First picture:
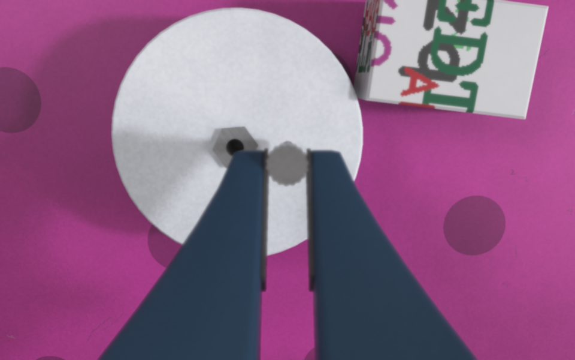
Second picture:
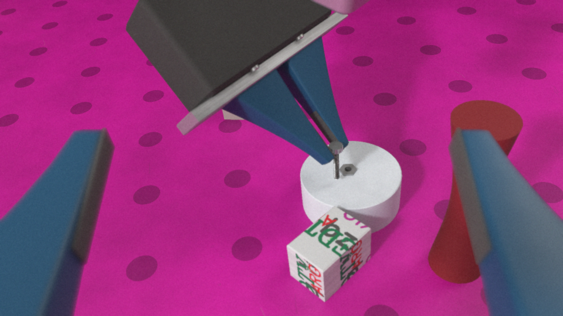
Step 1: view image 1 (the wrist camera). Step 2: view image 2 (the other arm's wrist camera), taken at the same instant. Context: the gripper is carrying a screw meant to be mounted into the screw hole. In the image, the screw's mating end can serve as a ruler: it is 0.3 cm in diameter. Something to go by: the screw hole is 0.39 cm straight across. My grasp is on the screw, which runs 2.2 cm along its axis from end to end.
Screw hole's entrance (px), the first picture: [234, 147]
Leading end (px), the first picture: [287, 147]
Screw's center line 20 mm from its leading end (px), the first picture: [287, 163]
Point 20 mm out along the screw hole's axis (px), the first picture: [223, 162]
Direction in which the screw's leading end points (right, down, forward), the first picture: [0.00, -0.19, 0.98]
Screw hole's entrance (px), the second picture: [348, 169]
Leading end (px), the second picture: [336, 177]
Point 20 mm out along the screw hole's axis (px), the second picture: [347, 140]
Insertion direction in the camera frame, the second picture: [0.09, 0.75, 0.65]
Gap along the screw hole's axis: 2.6 mm
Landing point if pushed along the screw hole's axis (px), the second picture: [336, 181]
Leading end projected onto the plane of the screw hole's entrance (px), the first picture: [287, 146]

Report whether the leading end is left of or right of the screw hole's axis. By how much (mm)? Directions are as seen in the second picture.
Left, 6.1 mm

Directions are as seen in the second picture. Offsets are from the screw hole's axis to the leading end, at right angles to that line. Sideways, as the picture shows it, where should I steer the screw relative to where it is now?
Further right

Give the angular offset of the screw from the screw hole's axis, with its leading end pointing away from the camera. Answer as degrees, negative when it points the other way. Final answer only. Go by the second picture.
0.0

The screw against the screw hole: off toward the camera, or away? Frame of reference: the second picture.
toward the camera

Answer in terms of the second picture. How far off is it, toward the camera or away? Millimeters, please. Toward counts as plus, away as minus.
+9.5 mm

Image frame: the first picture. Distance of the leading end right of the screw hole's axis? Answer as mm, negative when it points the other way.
11.3

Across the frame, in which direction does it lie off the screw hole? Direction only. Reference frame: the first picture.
right
